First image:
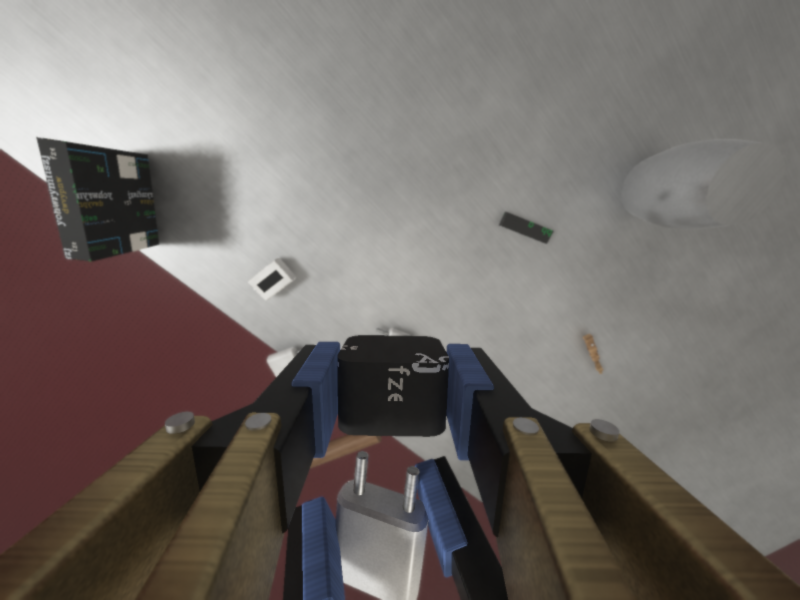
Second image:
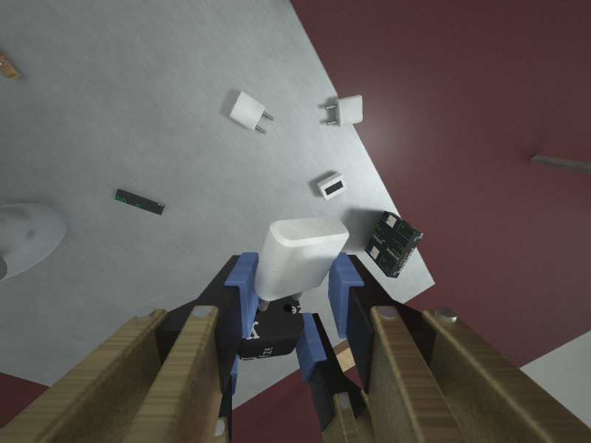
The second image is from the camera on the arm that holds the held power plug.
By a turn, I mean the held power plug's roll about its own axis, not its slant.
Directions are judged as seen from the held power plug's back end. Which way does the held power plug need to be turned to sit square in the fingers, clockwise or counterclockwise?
Clockwise
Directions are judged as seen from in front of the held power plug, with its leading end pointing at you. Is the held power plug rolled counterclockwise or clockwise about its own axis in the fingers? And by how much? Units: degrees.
Clockwise, 29.2 degrees
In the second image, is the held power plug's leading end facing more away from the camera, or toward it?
Away
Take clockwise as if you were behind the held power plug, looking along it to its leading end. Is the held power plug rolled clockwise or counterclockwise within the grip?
Counterclockwise
